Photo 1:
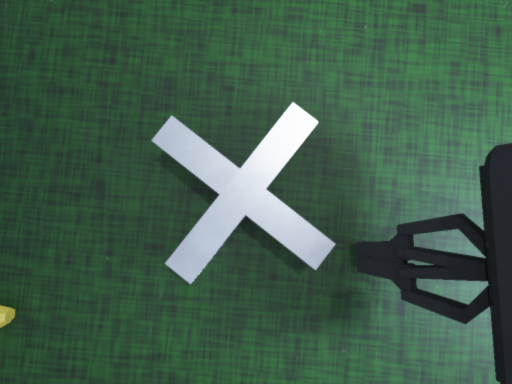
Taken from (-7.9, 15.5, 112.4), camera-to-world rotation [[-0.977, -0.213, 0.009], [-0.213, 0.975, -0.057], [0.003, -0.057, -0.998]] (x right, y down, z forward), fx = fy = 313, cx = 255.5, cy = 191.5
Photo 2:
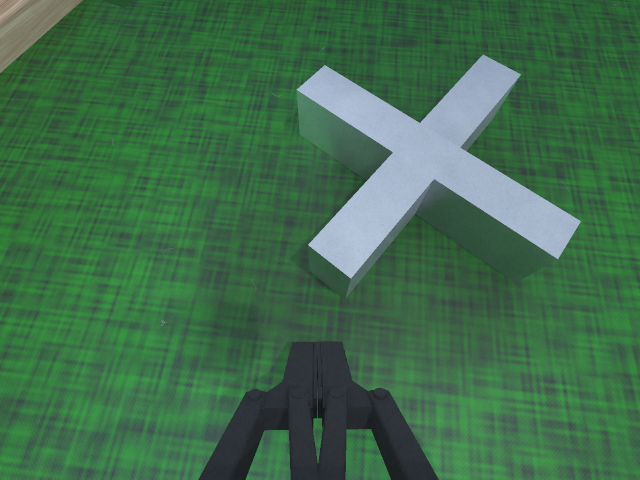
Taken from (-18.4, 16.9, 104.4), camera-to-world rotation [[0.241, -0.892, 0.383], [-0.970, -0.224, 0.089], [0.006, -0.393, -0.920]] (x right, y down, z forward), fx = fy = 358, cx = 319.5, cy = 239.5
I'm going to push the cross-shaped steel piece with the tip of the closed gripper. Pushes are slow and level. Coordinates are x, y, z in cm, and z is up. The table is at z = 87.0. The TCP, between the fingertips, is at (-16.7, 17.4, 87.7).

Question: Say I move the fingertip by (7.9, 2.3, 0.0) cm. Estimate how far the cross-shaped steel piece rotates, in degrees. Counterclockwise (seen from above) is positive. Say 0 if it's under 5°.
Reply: -29

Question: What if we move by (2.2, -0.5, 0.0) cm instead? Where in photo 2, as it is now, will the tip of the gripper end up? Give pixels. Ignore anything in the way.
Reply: (339, 306)

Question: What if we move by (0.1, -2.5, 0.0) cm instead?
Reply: (373, 362)
